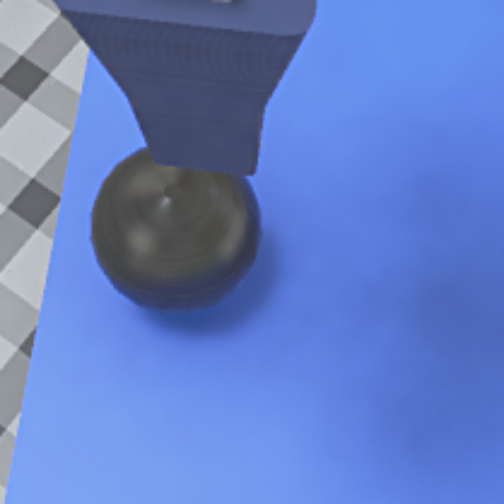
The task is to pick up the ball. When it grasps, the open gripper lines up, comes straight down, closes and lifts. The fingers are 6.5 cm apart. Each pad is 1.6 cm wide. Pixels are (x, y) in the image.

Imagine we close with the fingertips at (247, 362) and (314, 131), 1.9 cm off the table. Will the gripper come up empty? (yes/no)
yes
